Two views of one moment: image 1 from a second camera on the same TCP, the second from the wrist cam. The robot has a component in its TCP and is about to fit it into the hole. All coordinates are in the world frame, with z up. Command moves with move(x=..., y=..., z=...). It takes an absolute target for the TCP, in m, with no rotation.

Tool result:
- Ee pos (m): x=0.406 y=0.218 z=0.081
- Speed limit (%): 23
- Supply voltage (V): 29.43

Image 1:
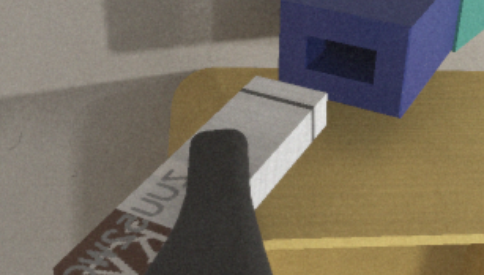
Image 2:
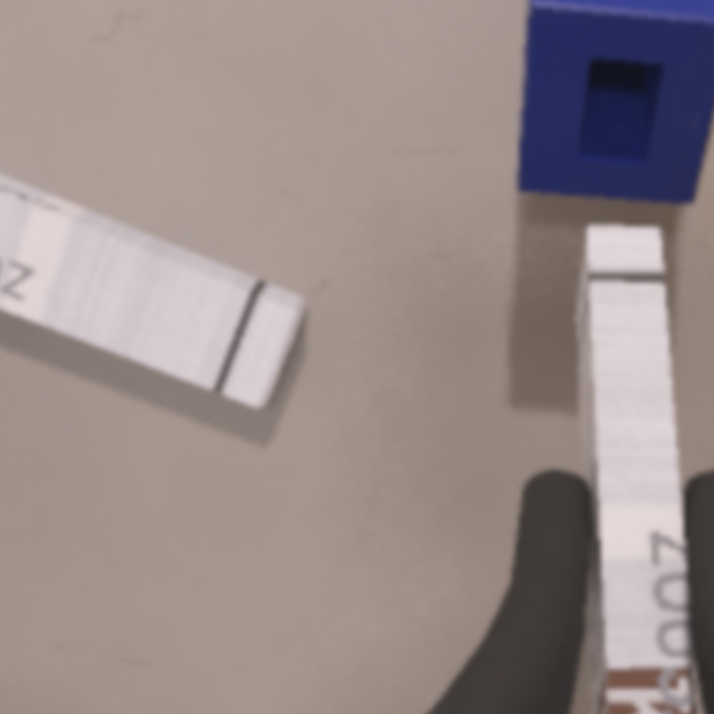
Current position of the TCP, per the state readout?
x=0.406 y=0.218 z=0.081

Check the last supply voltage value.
29.43 V

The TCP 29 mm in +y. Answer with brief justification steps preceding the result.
Now at x=0.406 y=0.218 z=0.081
Move by x=0.000 y=0.029 z=0.000
x: 0.406 + 0.000 = 0.406
y: 0.218 + 0.029 = 0.247
z: 0.081 + 0.000 = 0.081
Final answer: move(x=0.406, y=0.247, z=0.081)
